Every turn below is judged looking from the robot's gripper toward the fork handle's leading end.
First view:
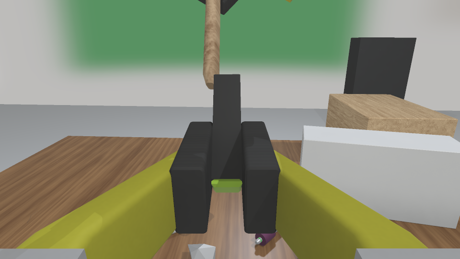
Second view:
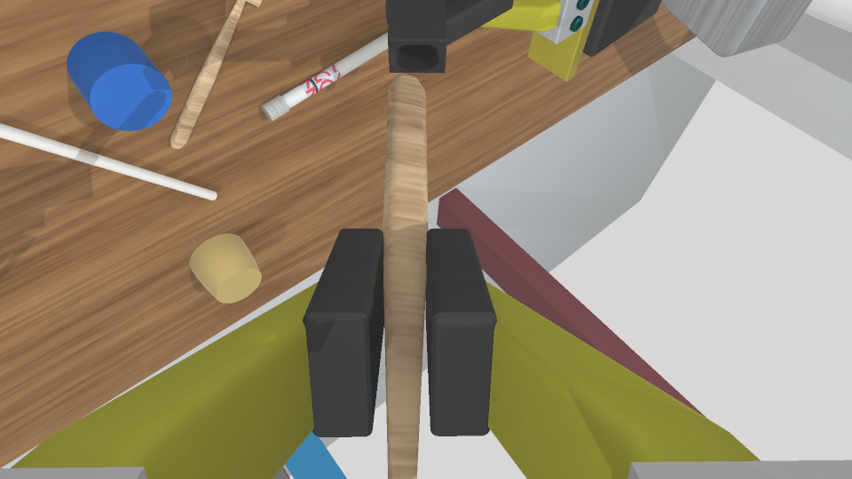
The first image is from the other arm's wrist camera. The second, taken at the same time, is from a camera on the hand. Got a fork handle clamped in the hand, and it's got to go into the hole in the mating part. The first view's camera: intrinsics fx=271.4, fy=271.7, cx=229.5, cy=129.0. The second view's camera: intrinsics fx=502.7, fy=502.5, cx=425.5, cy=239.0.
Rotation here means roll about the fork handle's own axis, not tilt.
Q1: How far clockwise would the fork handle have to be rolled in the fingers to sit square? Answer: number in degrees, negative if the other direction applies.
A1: -16
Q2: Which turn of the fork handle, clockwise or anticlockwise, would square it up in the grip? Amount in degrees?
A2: 16 degrees anticlockwise
